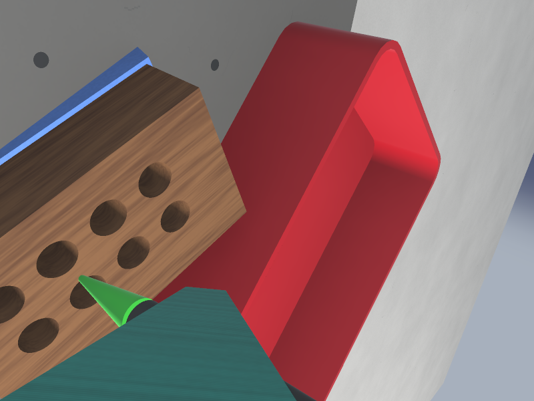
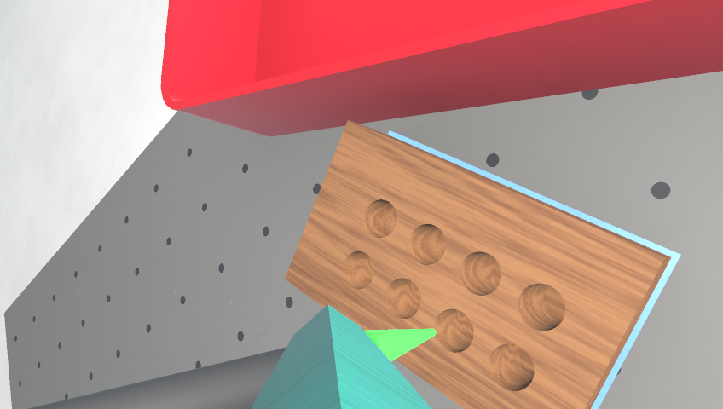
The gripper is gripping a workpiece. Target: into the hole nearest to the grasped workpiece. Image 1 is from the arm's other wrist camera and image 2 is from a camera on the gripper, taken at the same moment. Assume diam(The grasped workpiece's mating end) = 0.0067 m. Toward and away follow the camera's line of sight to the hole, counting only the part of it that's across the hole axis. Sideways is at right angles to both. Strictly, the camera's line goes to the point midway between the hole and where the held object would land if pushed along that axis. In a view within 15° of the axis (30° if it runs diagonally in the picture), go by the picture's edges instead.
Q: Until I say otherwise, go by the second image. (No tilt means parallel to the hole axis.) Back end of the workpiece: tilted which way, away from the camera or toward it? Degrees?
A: Away from the camera, 10°

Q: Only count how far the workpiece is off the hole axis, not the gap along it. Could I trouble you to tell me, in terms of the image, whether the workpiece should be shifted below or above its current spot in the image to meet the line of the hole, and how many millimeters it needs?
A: Below, 1 mm

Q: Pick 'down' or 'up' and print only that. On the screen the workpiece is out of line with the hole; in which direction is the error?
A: up

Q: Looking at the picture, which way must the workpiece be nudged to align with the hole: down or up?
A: Down
